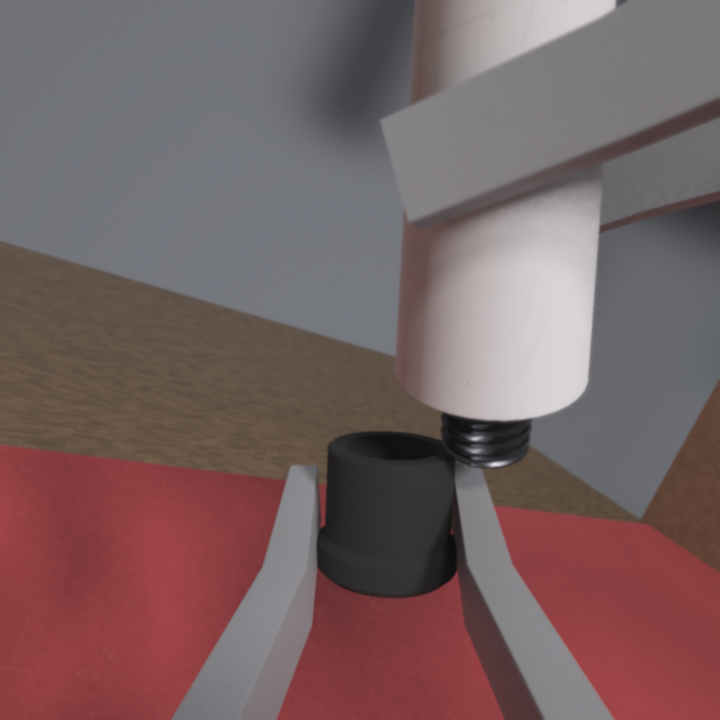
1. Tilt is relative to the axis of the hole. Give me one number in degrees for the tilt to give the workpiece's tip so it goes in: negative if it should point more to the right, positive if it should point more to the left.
+2°
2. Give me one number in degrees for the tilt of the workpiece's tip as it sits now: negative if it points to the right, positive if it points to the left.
-2°
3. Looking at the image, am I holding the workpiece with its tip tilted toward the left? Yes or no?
No
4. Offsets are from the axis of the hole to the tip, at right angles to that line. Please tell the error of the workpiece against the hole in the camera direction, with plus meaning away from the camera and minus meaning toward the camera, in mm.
-3 mm
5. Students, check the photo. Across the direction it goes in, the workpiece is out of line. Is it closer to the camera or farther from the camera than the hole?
Closer
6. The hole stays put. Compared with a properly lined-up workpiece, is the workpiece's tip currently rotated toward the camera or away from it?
The tip is rotated 20° away from the camera.
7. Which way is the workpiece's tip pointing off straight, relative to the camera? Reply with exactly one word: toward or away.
away
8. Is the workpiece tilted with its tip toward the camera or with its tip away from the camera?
It's tilted 20° with its tip away from the camera.
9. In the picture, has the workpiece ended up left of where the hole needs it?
No
